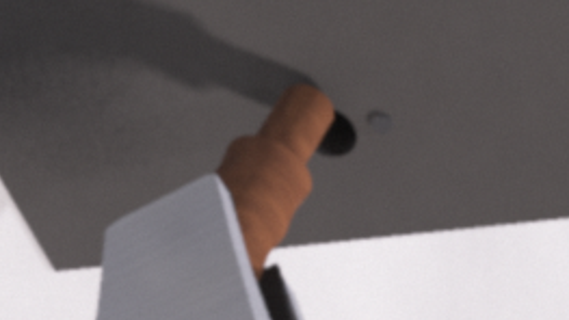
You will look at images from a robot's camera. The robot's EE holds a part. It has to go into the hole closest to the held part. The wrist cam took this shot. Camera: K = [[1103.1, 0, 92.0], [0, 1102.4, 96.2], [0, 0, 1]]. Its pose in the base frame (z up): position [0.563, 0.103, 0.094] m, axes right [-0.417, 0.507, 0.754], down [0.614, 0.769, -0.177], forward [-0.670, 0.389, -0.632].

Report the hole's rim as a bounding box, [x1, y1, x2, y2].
[298, 106, 357, 157]
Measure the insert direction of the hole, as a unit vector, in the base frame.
[-0.99, 0.11, 0.00]
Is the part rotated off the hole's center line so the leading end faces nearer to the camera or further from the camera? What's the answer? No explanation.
nearer
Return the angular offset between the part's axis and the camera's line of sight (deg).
50.2 degrees
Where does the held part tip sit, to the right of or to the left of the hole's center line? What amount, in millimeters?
left, 2.8 mm
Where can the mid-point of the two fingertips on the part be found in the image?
[200, 253]
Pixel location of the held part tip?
[308, 104]
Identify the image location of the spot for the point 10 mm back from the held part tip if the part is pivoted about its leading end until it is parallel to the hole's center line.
[270, 165]
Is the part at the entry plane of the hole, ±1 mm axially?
yes
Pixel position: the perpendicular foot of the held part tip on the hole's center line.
[325, 135]
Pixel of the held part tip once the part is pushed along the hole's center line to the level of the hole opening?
[310, 100]
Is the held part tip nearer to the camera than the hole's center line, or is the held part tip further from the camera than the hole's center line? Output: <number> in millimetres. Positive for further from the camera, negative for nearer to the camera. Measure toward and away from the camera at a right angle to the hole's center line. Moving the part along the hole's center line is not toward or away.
-2.2
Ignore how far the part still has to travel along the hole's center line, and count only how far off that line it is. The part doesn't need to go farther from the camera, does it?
Yes, it does.
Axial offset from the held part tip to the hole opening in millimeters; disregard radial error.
0.6 mm
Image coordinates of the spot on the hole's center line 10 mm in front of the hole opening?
[291, 194]
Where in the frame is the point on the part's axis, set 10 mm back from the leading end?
[262, 178]
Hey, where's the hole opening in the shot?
[327, 132]
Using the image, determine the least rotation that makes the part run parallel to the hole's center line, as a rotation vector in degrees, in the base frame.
[-1, -9, -8]
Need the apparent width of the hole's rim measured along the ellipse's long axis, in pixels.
61 px
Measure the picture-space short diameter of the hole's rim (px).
46 px
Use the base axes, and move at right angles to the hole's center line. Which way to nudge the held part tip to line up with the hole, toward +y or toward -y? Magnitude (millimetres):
+y, 3.6 mm
